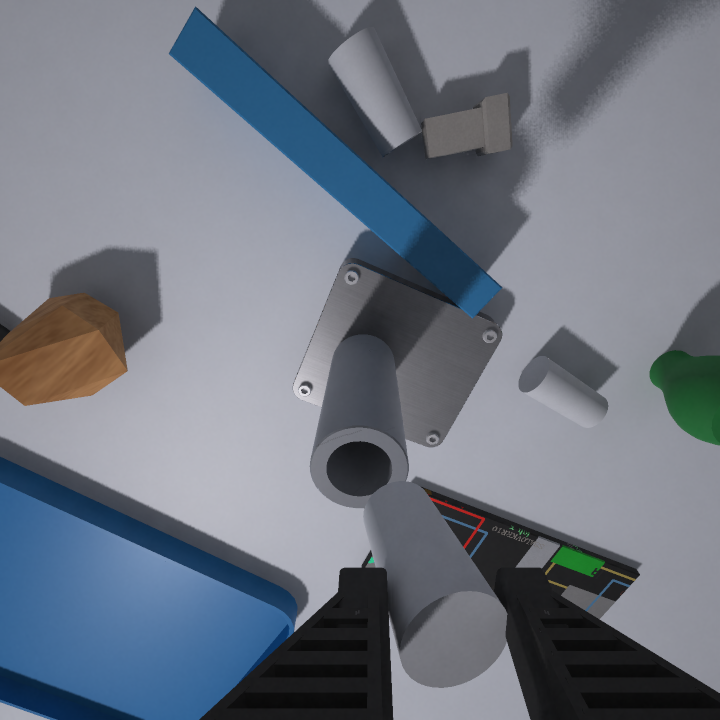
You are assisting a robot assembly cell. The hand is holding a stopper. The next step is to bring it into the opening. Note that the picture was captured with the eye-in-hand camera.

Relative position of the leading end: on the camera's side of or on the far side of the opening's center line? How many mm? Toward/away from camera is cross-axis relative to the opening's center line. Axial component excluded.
0.5 mm to the far side

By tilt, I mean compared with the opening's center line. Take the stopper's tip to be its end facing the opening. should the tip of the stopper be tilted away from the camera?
no

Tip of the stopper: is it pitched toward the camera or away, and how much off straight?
Away, 6.8°

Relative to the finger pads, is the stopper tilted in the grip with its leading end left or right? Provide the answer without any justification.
Left
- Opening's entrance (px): [359, 469]
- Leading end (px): [397, 512]
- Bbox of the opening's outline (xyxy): [326, 441, 392, 496]
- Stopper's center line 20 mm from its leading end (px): [426, 575]
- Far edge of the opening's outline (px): [360, 496]
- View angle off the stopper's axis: 37.1 degrees
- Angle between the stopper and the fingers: 13.8 degrees
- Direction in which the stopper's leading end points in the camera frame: [-0.21, -0.24, 0.95]
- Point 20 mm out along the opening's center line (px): [357, 524]
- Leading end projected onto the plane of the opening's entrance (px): [393, 470]
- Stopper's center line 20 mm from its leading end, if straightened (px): [403, 587]
